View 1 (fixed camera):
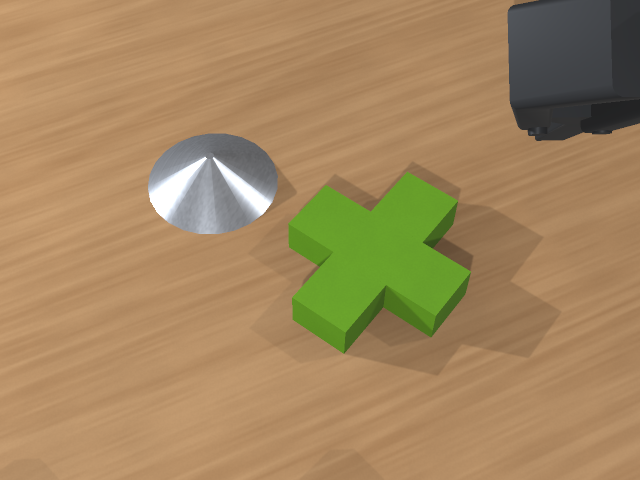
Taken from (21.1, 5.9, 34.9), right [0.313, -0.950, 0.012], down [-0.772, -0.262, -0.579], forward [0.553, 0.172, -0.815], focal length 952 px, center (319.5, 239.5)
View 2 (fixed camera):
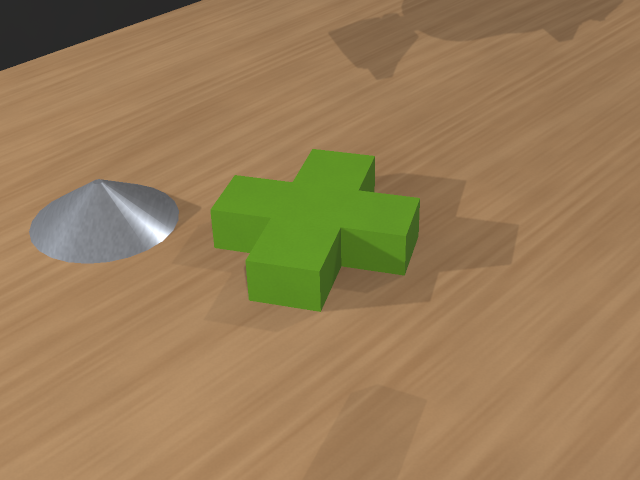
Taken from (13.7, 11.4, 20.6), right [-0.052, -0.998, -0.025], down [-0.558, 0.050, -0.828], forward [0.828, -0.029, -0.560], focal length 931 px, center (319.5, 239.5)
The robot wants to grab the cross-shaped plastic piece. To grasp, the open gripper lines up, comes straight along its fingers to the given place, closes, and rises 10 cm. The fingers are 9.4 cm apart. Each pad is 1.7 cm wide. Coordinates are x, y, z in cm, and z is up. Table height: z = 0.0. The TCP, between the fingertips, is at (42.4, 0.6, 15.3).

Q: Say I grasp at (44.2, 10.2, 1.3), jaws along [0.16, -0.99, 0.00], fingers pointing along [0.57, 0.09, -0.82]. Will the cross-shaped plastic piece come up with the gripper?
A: Yes.

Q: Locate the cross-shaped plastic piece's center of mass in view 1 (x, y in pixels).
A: (376, 259)
